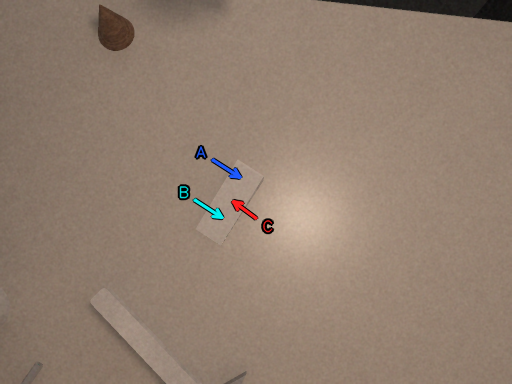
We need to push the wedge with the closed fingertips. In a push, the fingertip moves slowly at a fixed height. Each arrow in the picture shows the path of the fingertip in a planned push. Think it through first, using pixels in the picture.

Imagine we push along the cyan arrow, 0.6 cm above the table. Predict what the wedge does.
Center of mass: (235, 194)
Path: (195, 200) to (221, 217)
Looking along the push, its line passes 2.9 cm right of the center of mass.
Pushing on the right turns it counterclockwise.
Answer: It slides, and turns counterclockwise by about 25° (seen from above).
